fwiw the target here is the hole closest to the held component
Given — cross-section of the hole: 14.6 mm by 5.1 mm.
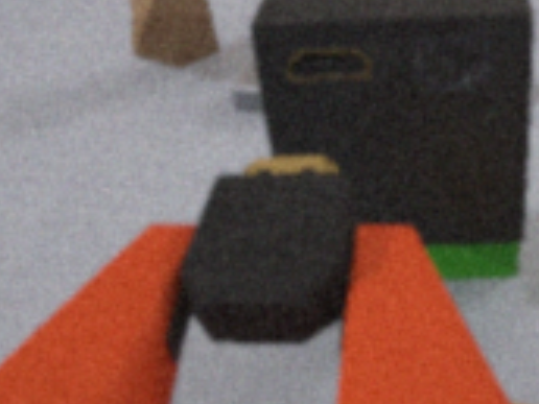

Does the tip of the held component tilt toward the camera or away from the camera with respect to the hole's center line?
away
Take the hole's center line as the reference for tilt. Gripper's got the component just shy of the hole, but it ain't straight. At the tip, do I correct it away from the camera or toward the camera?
Toward
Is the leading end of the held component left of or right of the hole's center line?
left
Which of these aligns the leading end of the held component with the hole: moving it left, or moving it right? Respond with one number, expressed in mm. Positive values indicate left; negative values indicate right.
-2.2
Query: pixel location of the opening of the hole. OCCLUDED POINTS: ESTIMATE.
[328, 64]
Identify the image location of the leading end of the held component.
[291, 169]
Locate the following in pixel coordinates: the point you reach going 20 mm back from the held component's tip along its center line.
[272, 247]
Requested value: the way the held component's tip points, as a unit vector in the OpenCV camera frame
[-0.04, -0.49, 0.87]
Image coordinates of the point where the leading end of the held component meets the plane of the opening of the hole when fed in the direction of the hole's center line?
[317, 61]
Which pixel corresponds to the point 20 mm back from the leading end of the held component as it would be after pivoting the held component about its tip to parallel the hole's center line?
[271, 260]
